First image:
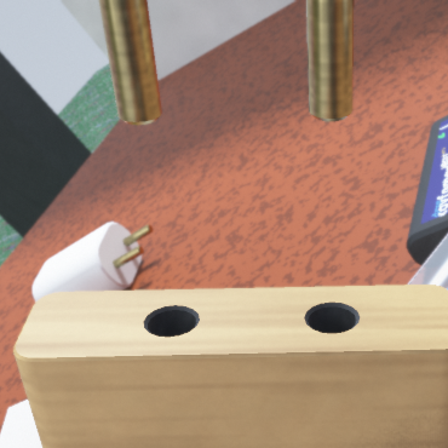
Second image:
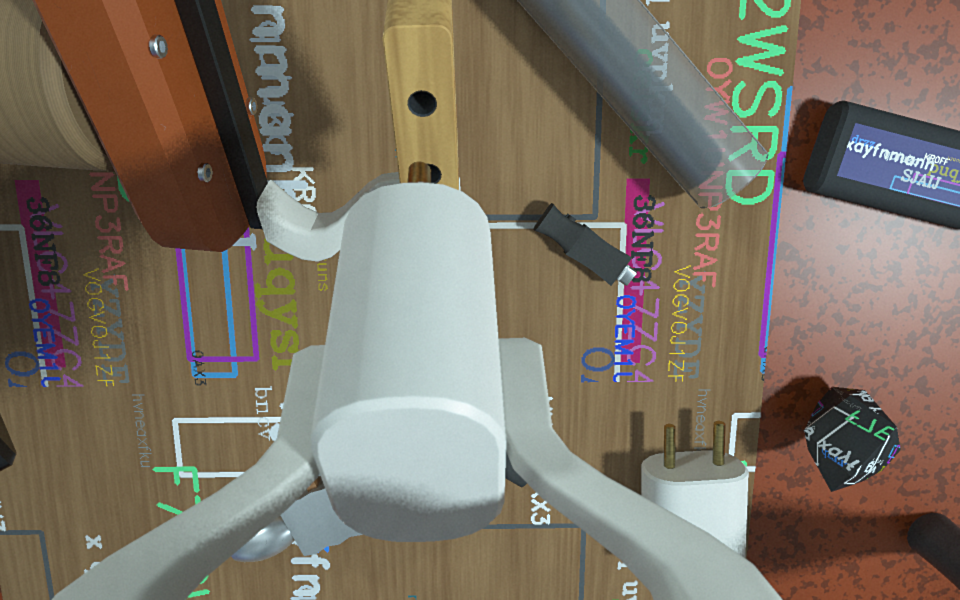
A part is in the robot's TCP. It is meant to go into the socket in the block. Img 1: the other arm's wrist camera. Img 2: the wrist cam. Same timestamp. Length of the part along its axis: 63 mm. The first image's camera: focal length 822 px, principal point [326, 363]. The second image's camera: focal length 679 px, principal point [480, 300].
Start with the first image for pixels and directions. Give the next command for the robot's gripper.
It's lined up and straight, so slide it straight in.
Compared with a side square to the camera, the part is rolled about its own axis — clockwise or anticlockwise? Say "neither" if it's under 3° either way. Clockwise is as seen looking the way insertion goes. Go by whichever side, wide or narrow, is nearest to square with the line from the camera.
clockwise
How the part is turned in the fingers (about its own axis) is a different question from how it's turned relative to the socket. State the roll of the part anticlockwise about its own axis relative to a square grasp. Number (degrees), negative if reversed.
0
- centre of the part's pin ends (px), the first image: [236, 117]
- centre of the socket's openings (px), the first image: [252, 319]
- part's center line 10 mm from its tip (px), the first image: [227, 12]
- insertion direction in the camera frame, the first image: [0.01, 0.79, 0.61]
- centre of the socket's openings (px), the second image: [425, 140]
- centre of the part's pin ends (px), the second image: [423, 207]
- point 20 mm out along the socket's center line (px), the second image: [423, 194]
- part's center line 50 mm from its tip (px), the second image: [416, 410]
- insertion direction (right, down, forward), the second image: [-0.04, -0.72, 0.69]
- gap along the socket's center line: 25 mm
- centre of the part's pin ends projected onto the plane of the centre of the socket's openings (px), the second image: [425, 140]
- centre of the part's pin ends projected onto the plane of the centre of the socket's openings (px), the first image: [252, 319]
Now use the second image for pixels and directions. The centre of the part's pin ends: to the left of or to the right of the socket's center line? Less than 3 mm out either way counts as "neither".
neither
